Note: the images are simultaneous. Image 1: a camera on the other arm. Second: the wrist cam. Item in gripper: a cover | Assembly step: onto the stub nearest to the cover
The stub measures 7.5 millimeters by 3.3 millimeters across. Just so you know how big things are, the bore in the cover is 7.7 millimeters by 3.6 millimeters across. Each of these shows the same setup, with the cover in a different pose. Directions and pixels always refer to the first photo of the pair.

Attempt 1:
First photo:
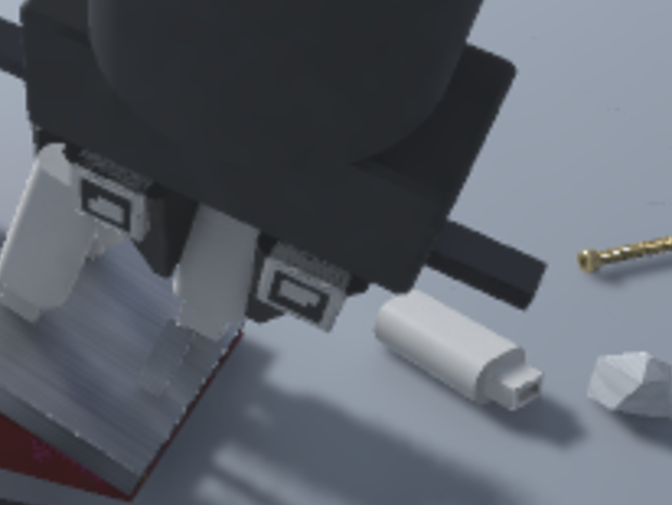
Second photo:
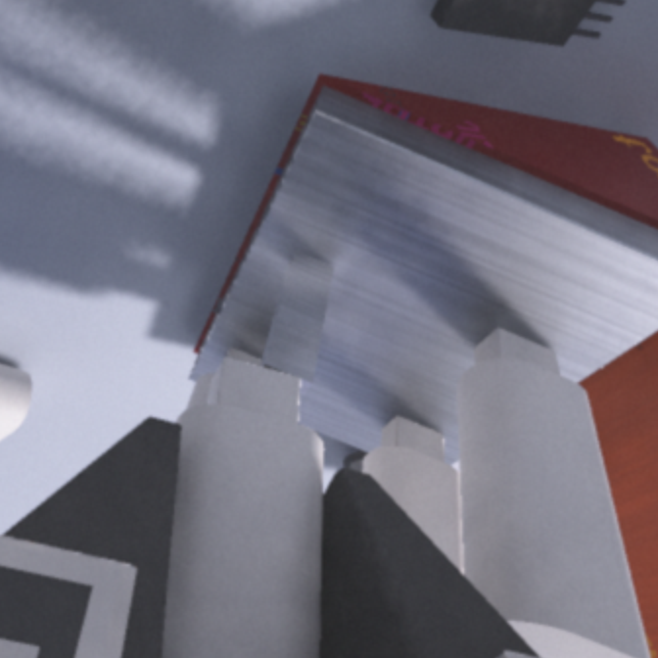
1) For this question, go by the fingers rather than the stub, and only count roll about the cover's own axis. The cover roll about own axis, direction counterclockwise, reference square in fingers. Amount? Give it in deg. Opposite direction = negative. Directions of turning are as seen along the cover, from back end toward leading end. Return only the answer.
0

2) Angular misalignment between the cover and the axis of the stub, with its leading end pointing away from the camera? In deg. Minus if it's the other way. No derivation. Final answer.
-2

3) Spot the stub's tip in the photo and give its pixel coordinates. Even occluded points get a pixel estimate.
(185, 321)

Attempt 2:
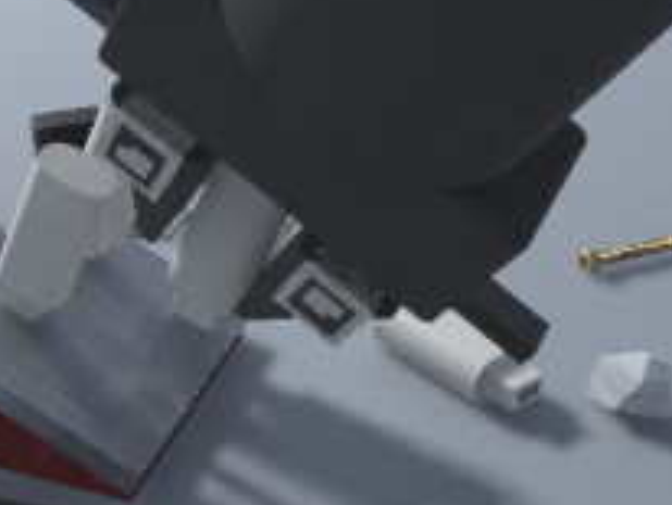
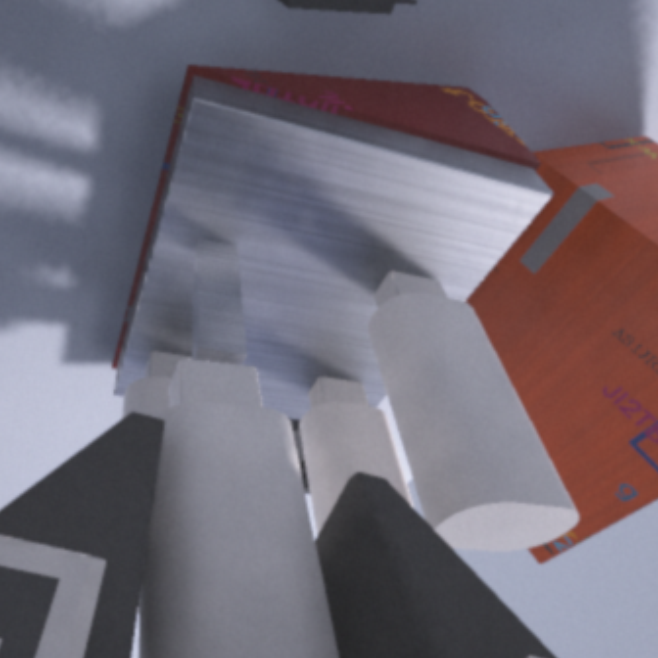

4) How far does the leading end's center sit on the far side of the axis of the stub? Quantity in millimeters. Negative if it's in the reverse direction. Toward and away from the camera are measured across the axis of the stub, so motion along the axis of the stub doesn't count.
+0.8

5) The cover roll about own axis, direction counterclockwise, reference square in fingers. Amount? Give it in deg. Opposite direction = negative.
+1

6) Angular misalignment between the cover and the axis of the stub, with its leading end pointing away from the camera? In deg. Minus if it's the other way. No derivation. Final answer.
0

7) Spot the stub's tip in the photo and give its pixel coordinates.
(185, 321)

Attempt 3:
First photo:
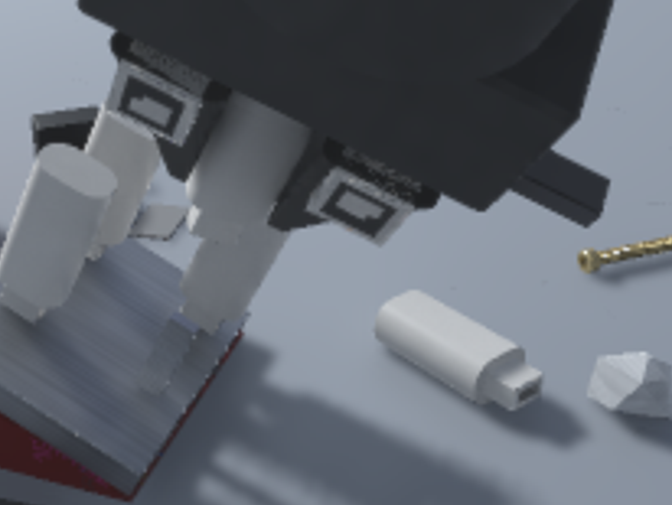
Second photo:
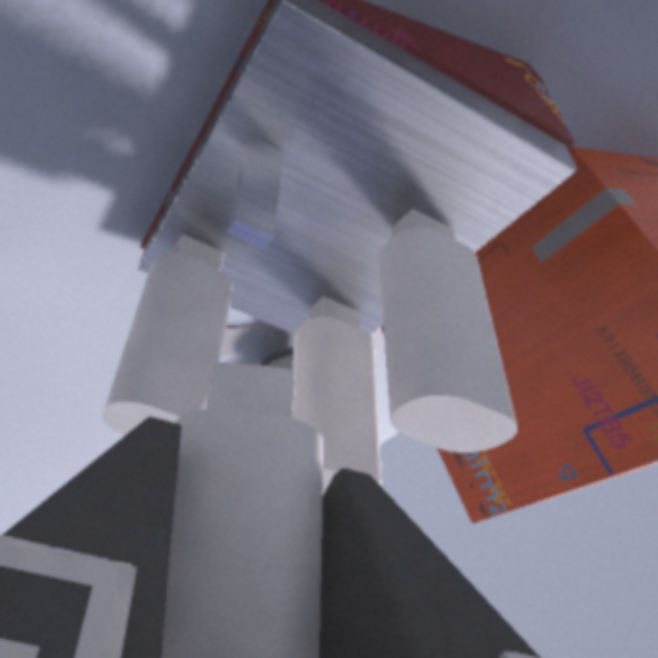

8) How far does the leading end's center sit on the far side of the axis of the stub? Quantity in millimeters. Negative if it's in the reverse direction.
+2.8

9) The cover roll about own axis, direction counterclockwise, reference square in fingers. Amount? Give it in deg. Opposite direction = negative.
+20

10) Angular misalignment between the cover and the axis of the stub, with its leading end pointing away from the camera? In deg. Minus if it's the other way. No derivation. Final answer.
0

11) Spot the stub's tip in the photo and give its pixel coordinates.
(185, 321)

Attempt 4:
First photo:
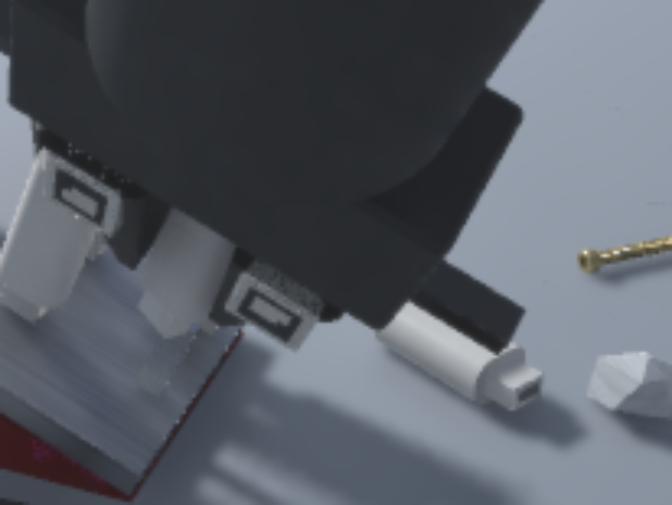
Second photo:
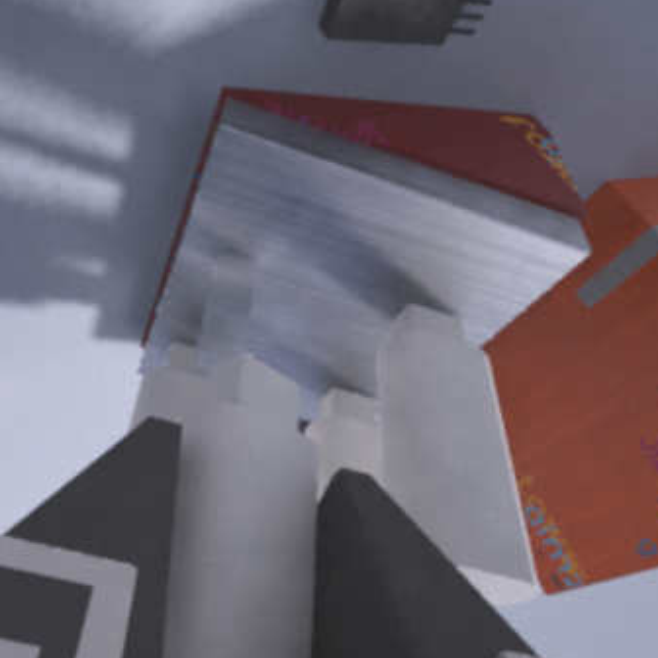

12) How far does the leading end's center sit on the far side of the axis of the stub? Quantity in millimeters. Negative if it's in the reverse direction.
-7.7

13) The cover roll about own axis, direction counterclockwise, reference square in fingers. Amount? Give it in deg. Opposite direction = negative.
-26

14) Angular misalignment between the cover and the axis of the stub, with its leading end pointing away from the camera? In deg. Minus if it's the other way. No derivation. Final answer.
-3

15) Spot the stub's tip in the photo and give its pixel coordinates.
(185, 321)

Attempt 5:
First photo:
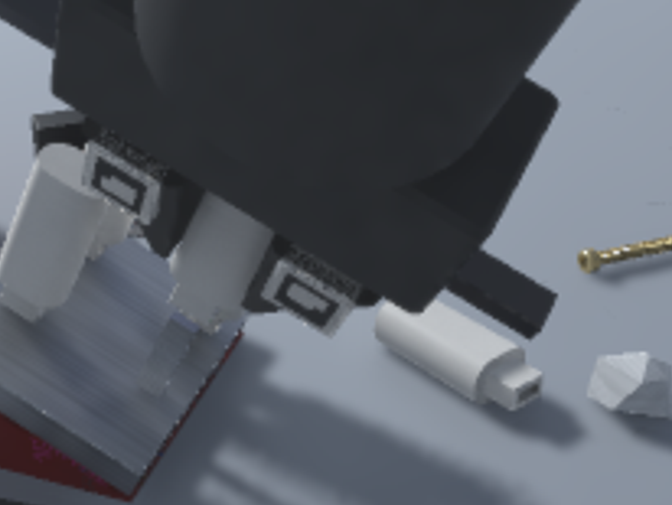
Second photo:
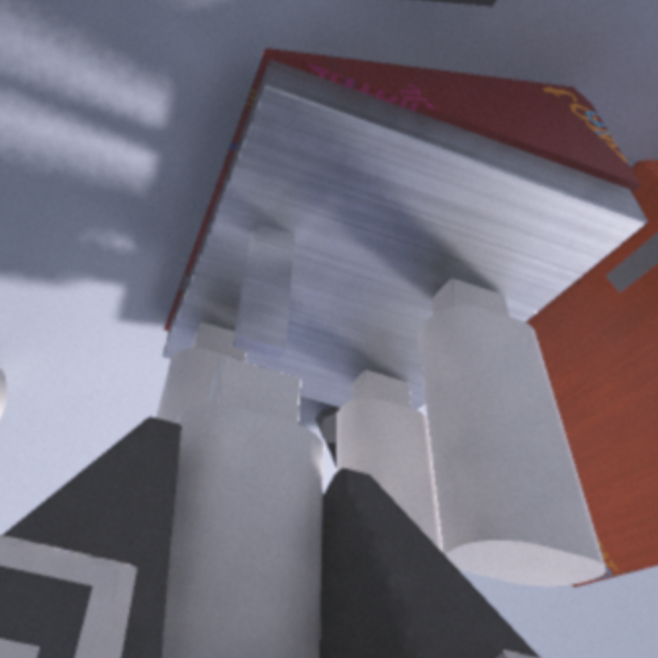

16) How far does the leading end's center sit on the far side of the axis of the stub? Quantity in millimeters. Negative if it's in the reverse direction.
0.0

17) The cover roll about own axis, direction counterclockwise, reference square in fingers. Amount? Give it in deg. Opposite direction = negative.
0

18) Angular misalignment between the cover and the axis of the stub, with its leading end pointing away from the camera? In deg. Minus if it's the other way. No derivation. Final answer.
0

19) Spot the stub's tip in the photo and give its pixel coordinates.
(185, 321)

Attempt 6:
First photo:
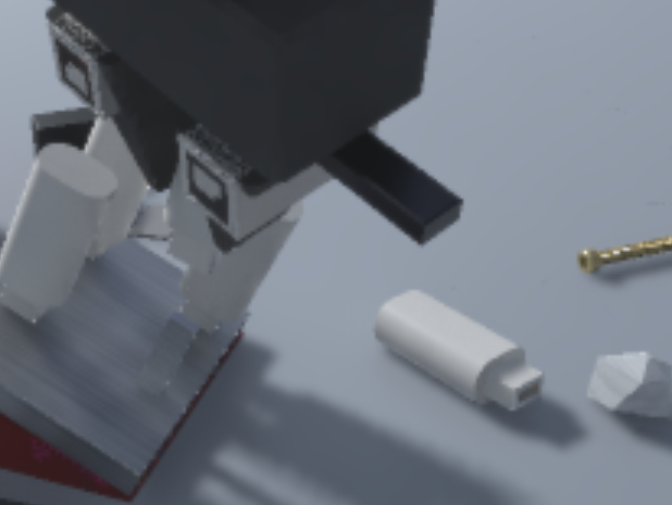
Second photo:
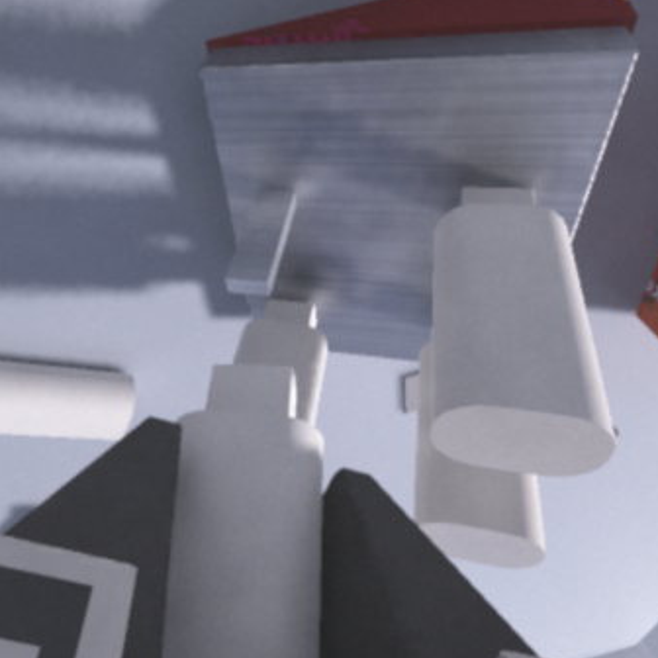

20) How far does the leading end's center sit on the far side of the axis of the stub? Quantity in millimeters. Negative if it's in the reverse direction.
+0.5

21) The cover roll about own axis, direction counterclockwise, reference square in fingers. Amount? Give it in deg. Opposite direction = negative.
+24

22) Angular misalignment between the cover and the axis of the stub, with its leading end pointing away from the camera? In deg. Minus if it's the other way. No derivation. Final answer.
-3

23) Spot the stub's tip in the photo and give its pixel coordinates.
(185, 321)
